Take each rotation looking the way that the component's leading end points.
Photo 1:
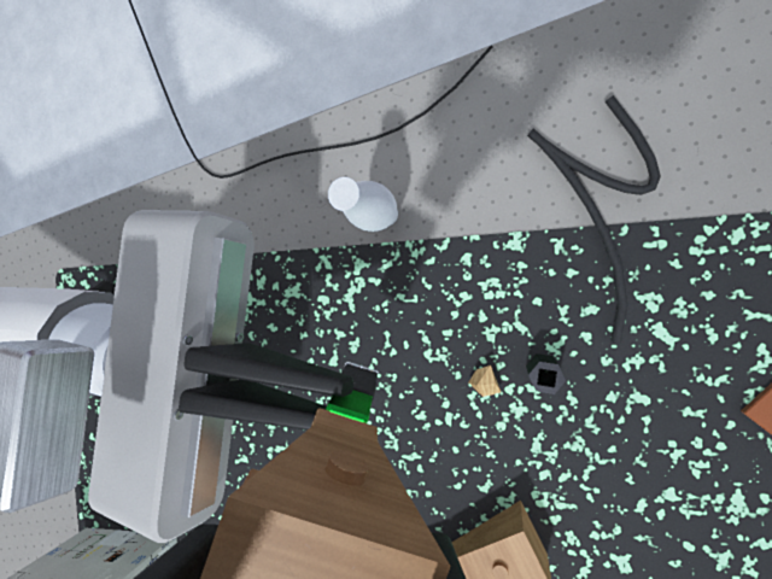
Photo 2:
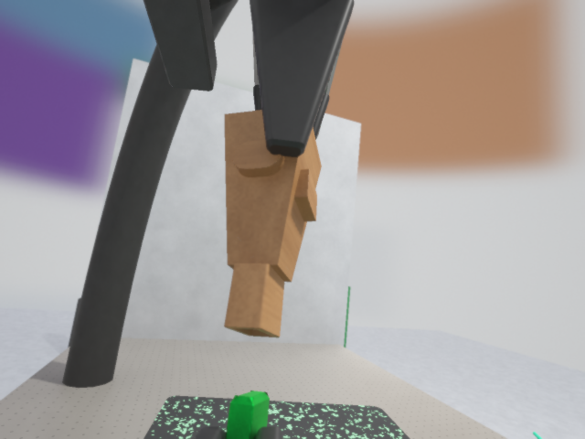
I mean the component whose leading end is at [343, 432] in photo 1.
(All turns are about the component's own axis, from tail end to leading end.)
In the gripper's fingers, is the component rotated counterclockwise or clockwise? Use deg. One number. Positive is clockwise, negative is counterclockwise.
18
